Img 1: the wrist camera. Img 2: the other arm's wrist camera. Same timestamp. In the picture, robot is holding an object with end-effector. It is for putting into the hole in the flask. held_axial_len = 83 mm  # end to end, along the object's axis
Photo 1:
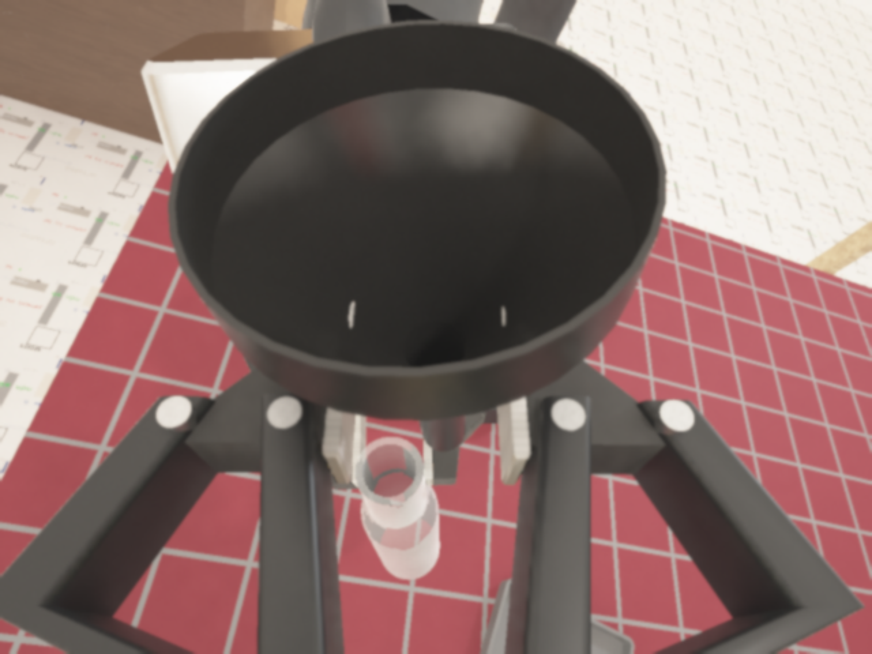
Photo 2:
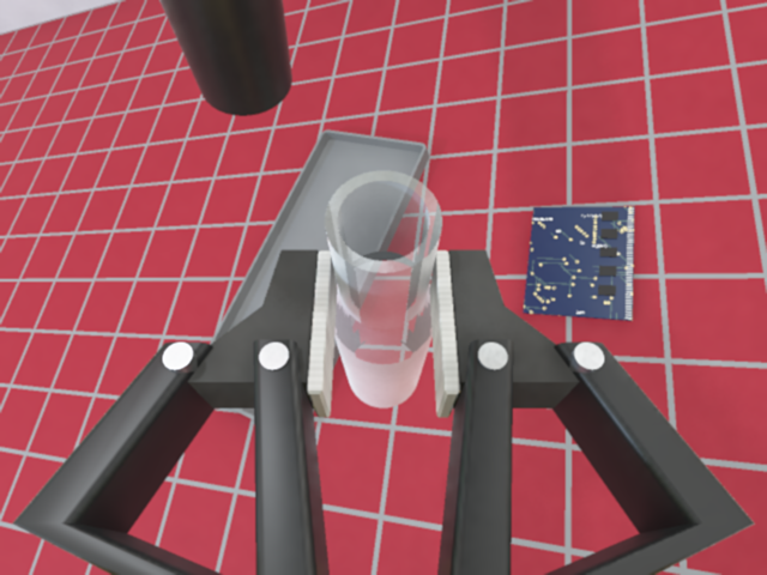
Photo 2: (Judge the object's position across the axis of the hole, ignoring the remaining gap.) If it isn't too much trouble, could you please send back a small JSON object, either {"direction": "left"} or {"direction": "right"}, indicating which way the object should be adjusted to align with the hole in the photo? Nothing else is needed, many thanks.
{"direction": "right"}
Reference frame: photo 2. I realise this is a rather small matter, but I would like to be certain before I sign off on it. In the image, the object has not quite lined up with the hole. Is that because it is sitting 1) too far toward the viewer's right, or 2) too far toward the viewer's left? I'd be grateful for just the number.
2
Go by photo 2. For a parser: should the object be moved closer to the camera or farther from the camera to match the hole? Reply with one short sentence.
It should be moved closer to the camera.
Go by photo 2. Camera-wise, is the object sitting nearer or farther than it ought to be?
farther
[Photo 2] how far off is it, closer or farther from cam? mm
farther, 3.3 mm
